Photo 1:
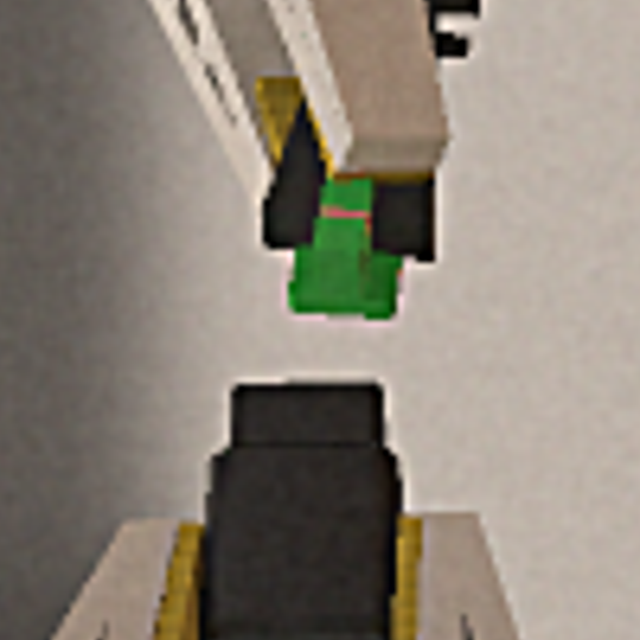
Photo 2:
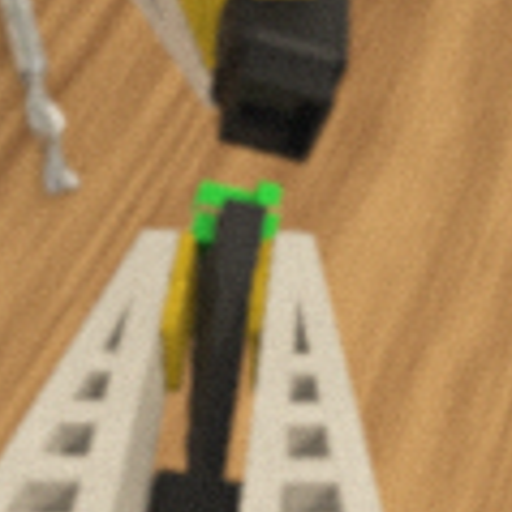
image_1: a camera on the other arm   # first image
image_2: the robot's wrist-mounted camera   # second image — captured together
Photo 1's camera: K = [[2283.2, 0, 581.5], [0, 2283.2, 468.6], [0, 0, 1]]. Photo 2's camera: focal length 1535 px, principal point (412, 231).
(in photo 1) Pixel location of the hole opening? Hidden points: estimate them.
(312, 425)
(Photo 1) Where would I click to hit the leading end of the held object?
(338, 284)
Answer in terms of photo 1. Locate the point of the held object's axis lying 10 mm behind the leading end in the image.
(354, 197)
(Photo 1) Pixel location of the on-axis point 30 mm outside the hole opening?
(321, 157)
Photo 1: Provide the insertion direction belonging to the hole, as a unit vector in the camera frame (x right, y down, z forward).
[0.04, 0.82, -0.57]
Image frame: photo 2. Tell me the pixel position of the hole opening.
(275, 122)
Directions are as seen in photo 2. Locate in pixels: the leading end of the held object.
(234, 196)
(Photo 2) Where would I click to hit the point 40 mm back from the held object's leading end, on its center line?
(202, 503)
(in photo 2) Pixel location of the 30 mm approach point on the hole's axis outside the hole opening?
(261, 310)
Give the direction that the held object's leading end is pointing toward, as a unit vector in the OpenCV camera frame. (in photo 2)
[0.02, -0.83, 0.56]
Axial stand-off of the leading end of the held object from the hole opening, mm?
12.1 mm
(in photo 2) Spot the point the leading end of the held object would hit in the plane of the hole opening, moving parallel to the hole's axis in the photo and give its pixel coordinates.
(241, 125)
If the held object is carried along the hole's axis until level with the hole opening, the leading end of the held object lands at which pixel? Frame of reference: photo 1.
(335, 398)
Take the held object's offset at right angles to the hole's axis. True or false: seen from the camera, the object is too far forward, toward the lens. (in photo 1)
True
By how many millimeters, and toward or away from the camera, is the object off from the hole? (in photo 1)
3.9 mm toward the camera.
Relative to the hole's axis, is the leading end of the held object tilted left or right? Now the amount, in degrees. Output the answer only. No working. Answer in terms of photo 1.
Left, 6.8°
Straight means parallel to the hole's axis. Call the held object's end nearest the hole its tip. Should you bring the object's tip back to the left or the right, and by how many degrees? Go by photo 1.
The right, 6.8°
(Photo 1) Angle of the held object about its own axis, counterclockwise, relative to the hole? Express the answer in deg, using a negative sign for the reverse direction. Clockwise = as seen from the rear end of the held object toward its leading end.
1.4
